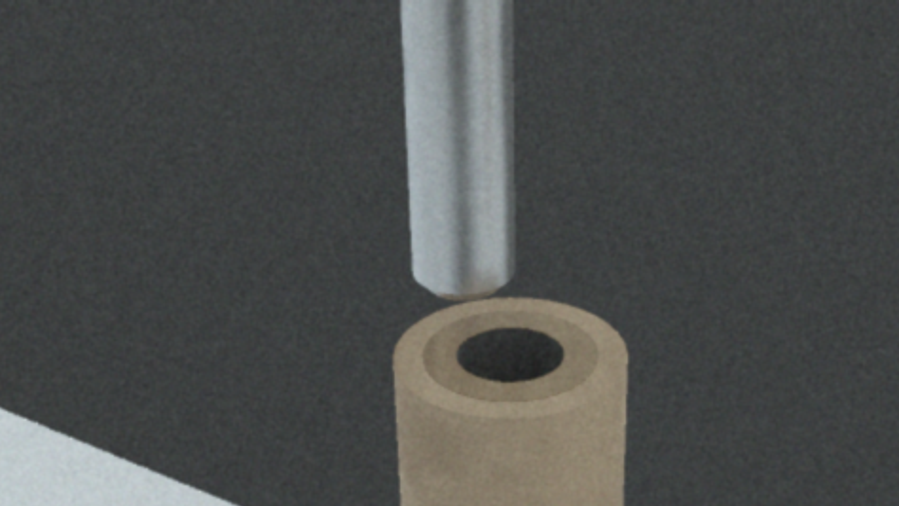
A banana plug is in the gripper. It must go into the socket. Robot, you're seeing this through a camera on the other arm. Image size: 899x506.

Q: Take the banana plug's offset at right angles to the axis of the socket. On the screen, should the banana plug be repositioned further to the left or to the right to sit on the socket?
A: It should be repositioned further to the right.
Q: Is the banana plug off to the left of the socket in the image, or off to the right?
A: It's off to the left.
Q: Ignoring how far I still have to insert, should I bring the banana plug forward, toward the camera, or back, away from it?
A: I should bring it forward.
